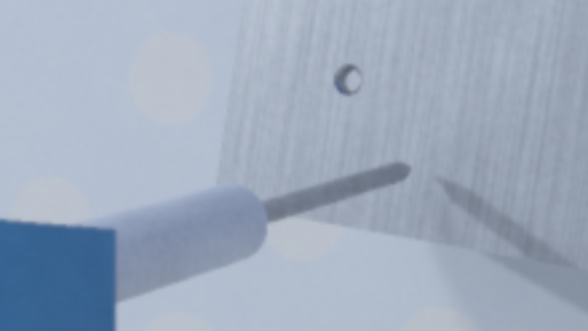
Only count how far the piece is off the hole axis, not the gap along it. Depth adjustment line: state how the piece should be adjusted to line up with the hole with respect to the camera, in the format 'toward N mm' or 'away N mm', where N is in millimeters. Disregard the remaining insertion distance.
away 8.7 mm

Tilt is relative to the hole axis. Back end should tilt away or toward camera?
away

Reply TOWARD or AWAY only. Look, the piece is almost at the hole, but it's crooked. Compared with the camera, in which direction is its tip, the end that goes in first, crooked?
AWAY

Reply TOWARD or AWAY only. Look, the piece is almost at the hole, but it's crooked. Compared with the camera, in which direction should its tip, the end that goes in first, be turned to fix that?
TOWARD

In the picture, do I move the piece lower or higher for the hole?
Move it higher in the picture.

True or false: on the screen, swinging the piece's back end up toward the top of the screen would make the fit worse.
False

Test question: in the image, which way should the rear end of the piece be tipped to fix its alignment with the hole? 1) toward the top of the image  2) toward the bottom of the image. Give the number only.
1

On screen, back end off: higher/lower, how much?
Lower, 8°
